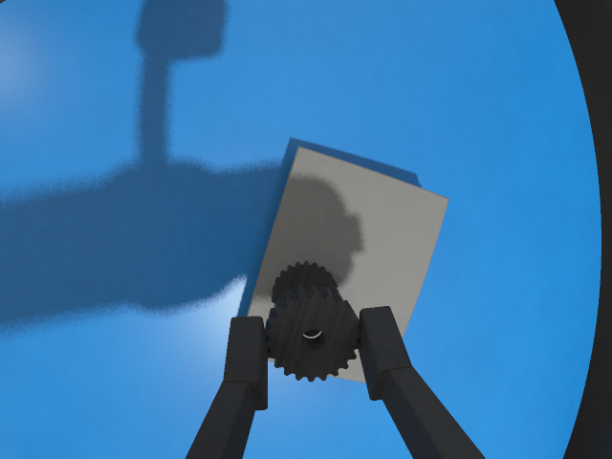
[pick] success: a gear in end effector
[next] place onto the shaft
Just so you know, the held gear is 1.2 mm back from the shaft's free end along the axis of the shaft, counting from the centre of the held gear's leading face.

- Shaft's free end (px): [311, 327]
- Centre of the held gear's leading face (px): [311, 328]
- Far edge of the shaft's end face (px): [312, 336]
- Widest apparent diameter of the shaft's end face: 21 px
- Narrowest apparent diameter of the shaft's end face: 19 px
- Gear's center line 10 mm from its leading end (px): [313, 339]
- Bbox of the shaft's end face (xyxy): [300, 317, 321, 336]
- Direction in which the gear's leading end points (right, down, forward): [-0.05, -0.06, 1.00]
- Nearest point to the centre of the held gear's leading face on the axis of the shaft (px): [311, 328]
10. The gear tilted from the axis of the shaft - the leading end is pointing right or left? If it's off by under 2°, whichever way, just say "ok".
ok
